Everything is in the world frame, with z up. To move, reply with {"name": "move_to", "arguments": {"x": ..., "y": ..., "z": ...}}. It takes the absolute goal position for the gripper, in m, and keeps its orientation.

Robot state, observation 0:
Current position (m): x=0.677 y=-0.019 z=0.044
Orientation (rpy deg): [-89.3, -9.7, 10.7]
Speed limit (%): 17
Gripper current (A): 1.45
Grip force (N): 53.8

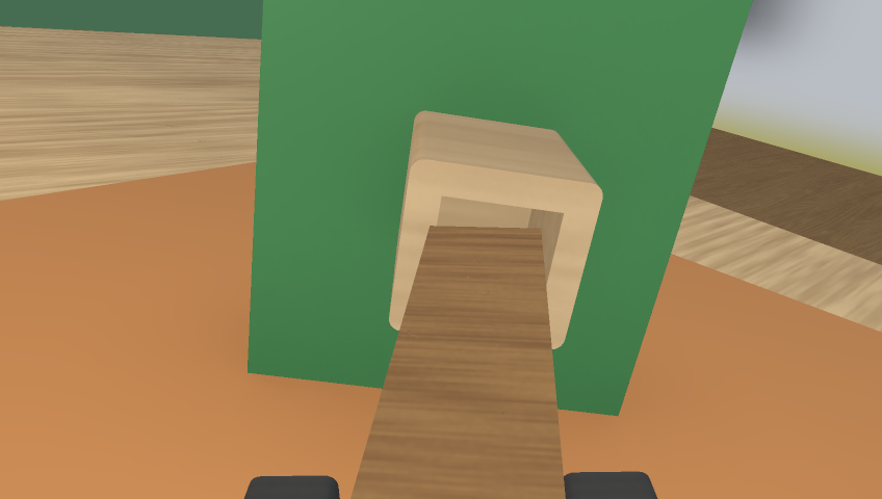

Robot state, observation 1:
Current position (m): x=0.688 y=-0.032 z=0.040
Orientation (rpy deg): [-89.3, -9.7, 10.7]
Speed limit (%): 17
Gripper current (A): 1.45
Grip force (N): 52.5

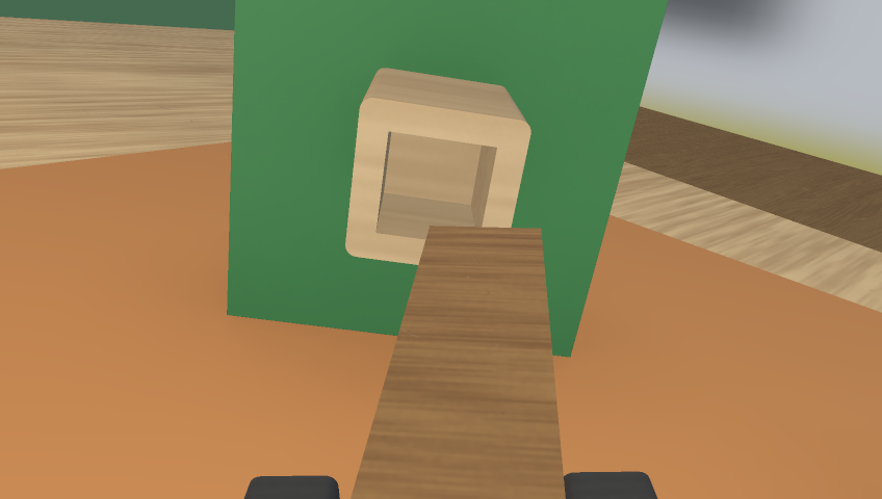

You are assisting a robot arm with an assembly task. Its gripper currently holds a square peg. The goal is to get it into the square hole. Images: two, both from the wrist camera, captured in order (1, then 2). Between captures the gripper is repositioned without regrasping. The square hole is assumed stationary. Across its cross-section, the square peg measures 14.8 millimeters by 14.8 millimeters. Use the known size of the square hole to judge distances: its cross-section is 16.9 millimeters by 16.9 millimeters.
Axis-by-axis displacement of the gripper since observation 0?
x=0.011 y=-0.013 z=-0.004
